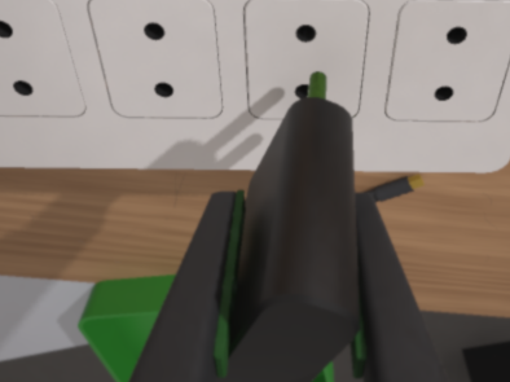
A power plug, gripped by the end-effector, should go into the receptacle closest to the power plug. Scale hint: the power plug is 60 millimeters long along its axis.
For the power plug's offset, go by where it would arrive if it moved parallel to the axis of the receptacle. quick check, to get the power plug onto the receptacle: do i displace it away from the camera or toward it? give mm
toward the camera, 7.2 mm

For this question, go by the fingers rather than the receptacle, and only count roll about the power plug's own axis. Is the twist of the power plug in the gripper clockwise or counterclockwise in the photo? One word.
clockwise

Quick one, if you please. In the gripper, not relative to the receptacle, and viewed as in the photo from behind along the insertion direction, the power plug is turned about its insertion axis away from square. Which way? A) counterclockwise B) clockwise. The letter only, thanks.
B

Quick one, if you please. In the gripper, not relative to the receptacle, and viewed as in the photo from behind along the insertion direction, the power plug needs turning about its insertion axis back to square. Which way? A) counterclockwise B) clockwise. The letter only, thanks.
A

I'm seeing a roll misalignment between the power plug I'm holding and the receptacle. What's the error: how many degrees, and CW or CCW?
22° CW

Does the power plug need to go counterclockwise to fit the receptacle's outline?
Yes

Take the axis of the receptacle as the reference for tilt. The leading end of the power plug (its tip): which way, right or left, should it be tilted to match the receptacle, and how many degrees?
Left, 5°
